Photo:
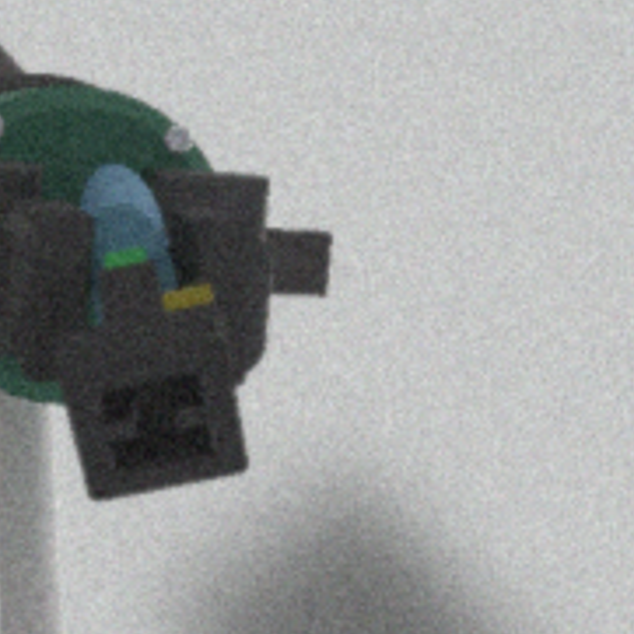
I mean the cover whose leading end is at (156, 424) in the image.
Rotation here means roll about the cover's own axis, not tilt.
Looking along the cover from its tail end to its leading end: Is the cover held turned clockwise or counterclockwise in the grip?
clockwise
